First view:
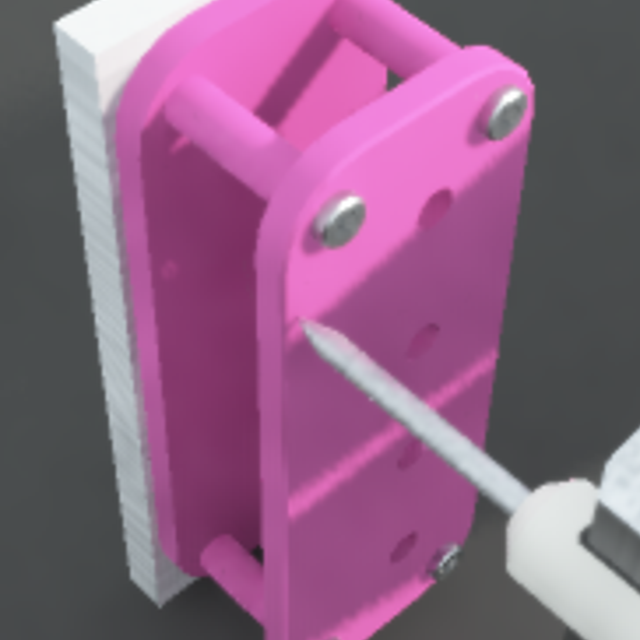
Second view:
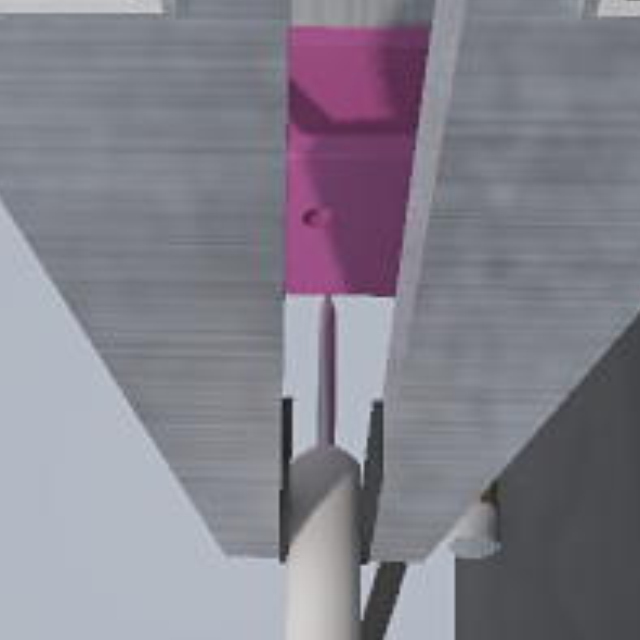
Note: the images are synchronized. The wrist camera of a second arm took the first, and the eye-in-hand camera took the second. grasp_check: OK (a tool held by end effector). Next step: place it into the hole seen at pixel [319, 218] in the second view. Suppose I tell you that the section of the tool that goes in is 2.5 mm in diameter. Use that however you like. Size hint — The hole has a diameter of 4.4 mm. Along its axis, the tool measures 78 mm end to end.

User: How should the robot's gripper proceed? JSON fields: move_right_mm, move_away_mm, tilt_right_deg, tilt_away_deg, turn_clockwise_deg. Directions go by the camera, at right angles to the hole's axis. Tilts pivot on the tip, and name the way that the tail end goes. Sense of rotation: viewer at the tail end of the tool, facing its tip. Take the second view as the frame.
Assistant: {"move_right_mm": -1.4, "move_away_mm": -16.3, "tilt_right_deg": 0, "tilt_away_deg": 0, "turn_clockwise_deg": 0}
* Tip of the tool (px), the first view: [298, 318]
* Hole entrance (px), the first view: [435, 209]
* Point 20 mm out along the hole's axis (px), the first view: [607, 338]
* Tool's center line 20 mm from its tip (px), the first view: [468, 460]
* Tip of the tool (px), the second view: [328, 291]
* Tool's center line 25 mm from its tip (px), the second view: [325, 444]
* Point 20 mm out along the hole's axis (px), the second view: [316, 345]
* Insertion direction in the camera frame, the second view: [0.06, -0.89, 0.46]
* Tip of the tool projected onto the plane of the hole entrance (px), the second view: [328, 290]
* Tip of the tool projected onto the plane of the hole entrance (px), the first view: [297, 317]
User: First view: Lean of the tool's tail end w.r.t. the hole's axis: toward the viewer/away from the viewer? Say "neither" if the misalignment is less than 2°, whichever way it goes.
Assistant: neither
